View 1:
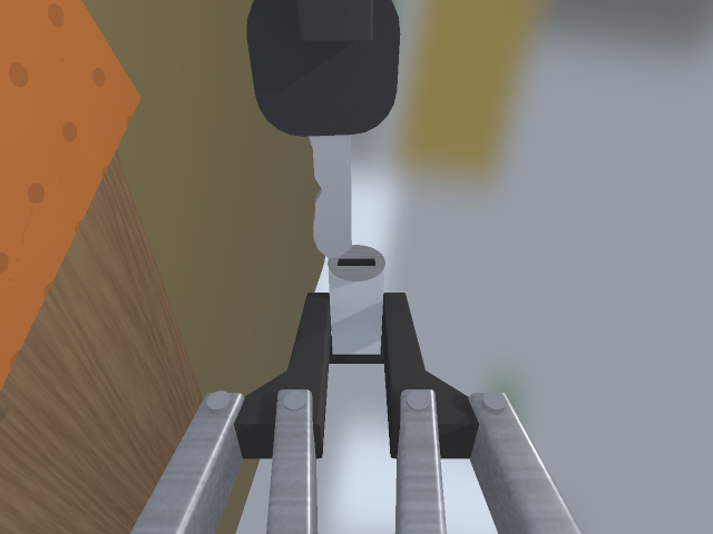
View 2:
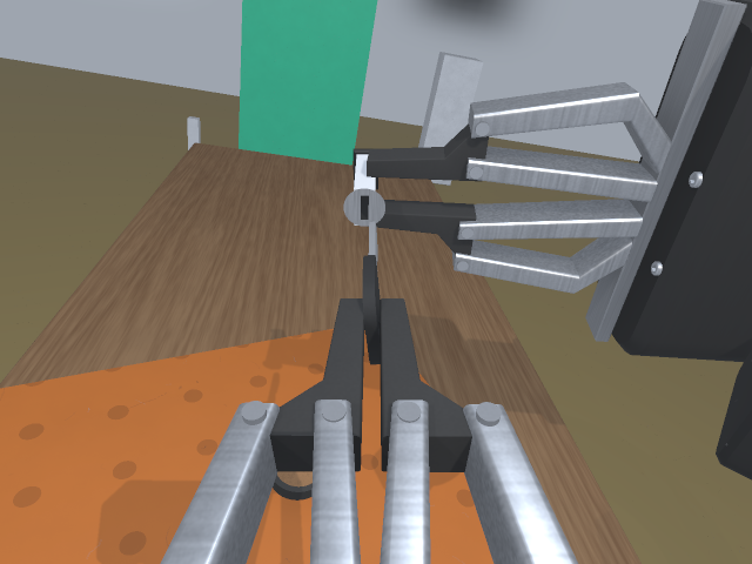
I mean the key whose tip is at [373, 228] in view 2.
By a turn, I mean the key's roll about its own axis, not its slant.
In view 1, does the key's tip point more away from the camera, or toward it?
away
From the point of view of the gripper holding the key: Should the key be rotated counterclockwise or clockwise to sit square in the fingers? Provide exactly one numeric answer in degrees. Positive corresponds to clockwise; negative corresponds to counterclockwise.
5
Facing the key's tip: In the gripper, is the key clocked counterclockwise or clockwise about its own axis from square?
clockwise
